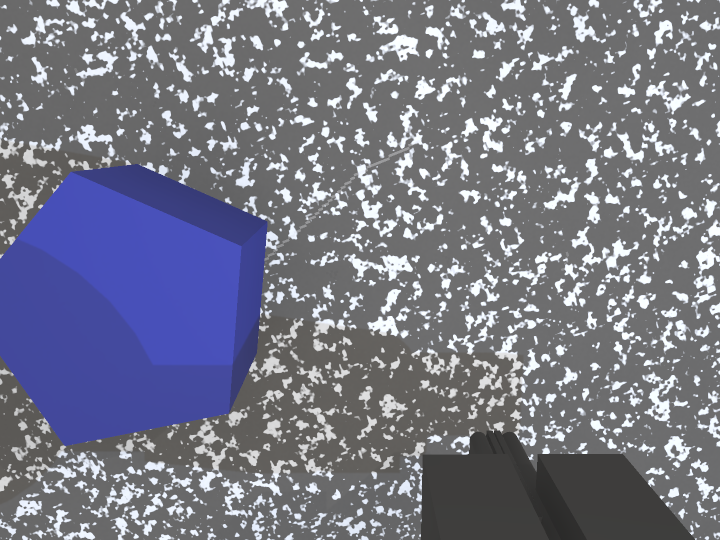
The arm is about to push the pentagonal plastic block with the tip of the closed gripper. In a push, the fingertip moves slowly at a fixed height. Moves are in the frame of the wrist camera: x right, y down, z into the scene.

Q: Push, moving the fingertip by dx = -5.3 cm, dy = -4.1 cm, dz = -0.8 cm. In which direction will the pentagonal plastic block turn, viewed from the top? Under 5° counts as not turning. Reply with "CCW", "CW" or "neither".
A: CCW
